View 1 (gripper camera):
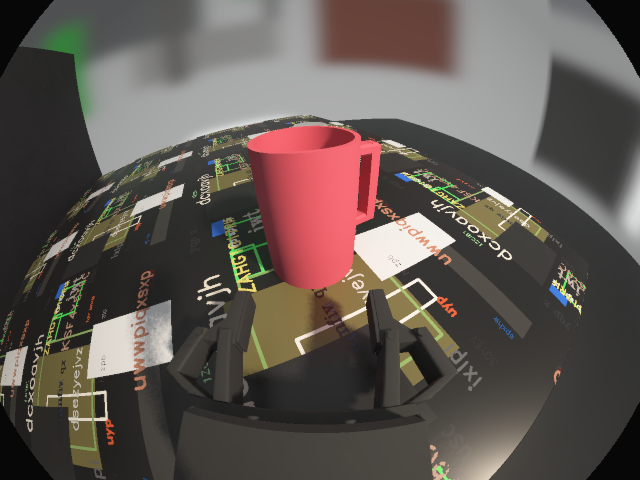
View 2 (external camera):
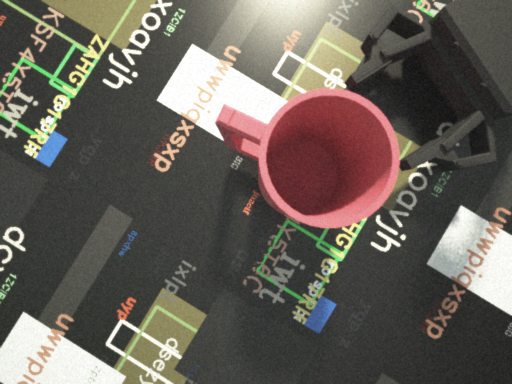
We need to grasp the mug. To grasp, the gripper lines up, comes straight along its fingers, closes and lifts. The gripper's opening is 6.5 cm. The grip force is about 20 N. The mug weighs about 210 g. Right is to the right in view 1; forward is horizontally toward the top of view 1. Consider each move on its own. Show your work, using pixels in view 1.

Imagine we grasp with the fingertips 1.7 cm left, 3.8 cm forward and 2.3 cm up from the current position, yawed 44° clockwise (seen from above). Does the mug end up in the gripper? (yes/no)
Open fingertips: (253, 208) and (317, 250)
Their height above the table: 5.4 cm
Way in: clear.
The fingers overlap it by 0.4 cm from their tips.
They only catch its edge, so the first finger pushes it aside.
Answer: no

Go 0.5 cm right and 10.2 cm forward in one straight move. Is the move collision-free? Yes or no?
Path of the gripper's tip: (309, 299) to (318, 204)
Height above the table: 3.1 cm to 3.0 cm
After 4.6 cm, a finger hits the mug at (270, 252).
Answer: No
